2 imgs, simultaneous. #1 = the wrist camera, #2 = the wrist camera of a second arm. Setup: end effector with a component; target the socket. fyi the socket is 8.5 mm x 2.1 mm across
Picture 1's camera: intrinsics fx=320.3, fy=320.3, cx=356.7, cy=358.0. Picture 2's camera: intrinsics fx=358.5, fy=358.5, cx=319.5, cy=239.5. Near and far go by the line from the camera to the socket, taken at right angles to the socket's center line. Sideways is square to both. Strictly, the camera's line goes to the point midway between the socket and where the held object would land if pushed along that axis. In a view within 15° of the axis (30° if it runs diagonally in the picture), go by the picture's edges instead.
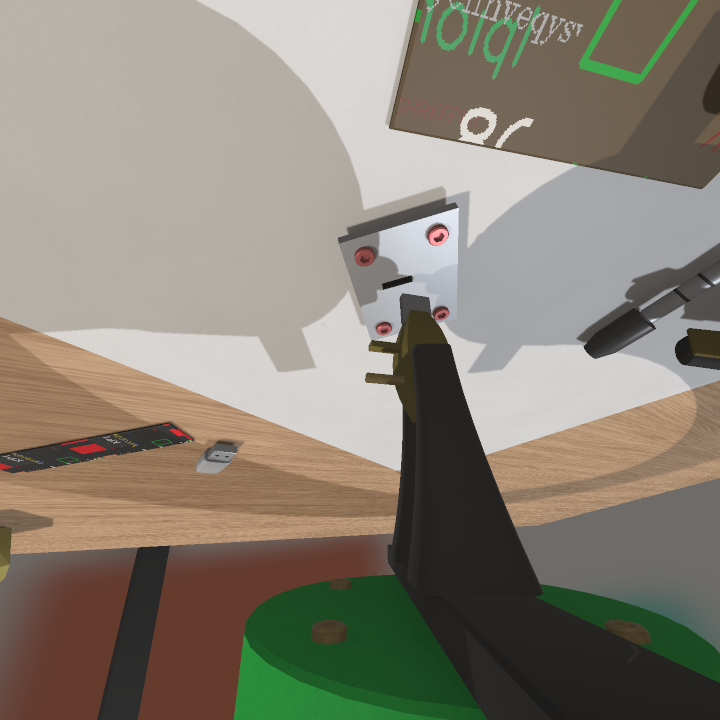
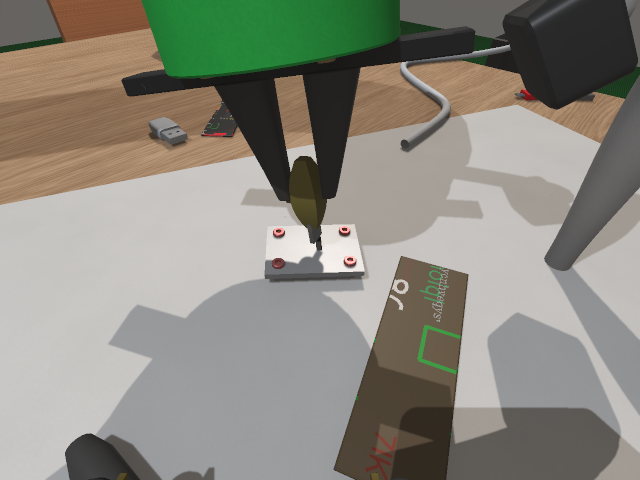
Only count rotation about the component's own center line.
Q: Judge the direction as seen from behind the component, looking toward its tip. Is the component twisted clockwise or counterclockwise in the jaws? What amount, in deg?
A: Clockwise, 13°

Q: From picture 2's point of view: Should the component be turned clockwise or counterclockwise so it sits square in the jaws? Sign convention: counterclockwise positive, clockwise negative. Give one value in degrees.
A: 13

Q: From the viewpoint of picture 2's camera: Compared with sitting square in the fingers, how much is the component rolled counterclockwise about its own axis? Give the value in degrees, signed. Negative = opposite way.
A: -13

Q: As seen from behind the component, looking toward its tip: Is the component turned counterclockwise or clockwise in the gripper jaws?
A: Clockwise
